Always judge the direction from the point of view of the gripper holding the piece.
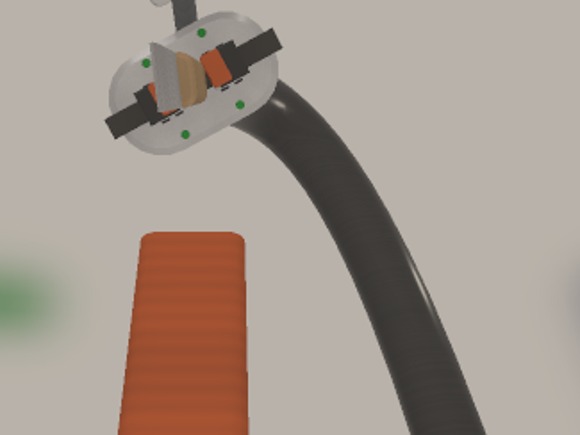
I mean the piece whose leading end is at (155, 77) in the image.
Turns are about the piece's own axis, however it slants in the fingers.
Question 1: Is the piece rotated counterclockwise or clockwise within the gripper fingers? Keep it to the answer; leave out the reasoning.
Counterclockwise
